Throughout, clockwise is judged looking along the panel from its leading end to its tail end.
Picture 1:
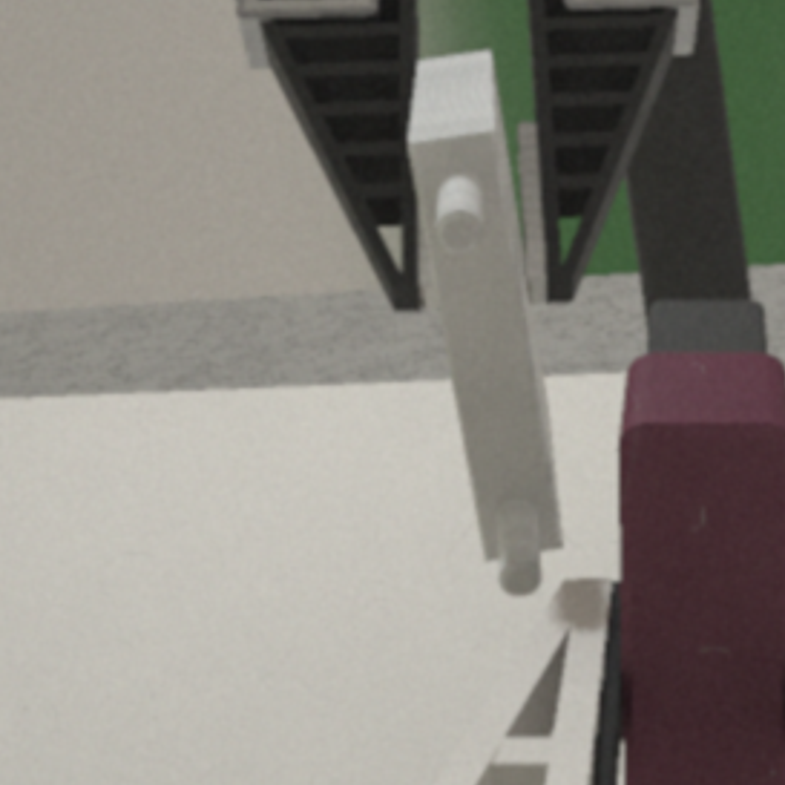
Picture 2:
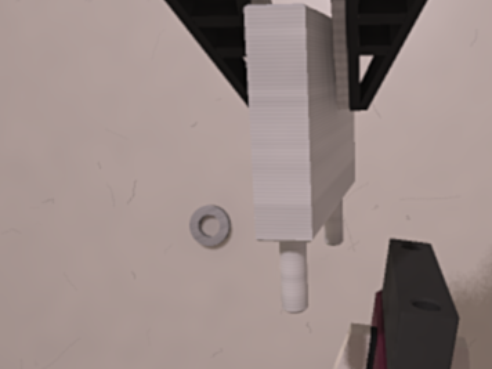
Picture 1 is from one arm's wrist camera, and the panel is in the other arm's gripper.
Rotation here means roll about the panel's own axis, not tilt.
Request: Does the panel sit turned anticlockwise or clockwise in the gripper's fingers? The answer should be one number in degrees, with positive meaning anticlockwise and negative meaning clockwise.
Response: 6
